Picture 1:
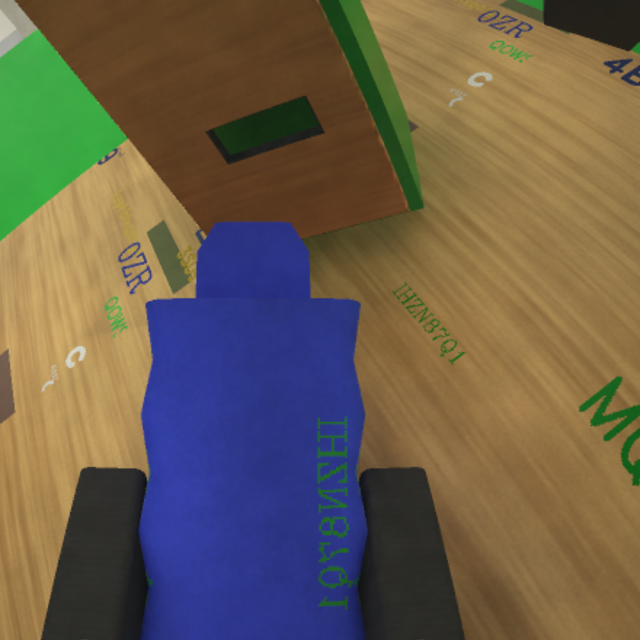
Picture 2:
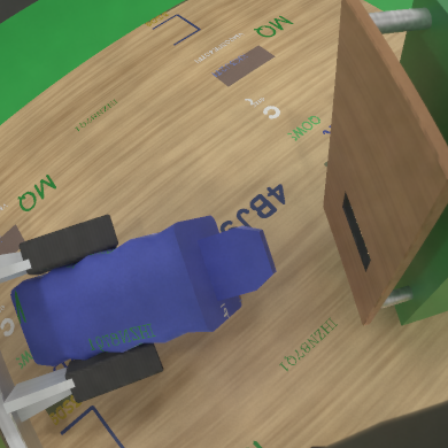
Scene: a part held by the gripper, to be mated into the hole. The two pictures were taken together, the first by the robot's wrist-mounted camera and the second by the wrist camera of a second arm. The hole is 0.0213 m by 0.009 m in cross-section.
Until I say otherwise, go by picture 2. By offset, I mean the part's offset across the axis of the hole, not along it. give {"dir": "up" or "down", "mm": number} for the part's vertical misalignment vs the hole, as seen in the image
{"dir": "up", "mm": 0.6}
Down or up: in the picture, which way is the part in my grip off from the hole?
up
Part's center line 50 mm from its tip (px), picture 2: [128, 294]
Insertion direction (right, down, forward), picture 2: [0.97, -0.24, 0.07]
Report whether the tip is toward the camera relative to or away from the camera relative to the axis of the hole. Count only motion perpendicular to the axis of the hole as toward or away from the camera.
Away
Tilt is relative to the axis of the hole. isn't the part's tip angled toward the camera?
yes
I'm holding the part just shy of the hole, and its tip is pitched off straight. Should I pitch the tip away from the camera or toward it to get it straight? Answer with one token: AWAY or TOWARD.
AWAY
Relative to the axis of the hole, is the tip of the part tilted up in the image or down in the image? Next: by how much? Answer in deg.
Up, 3°
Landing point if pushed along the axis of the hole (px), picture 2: [353, 229]
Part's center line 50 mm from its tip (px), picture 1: [253, 522]
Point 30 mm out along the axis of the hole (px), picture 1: [254, 238]
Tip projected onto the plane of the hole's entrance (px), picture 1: [262, 138]
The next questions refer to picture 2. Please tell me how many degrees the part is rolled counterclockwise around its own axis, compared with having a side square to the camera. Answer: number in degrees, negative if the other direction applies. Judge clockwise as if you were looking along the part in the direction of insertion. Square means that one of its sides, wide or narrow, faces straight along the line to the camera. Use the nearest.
-4
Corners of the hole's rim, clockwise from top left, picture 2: [345, 192], [370, 259], [365, 270], [342, 207]
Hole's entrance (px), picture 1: [264, 131]
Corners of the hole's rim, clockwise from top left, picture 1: [208, 132], [304, 98], [322, 131], [229, 162]
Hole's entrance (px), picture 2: [355, 231]
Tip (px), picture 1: [253, 227]
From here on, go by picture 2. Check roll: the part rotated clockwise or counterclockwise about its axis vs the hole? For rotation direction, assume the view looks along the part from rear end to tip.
Clockwise
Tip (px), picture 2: [268, 251]
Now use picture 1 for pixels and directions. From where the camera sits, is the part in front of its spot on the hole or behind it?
behind
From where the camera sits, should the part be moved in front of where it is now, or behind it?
in front
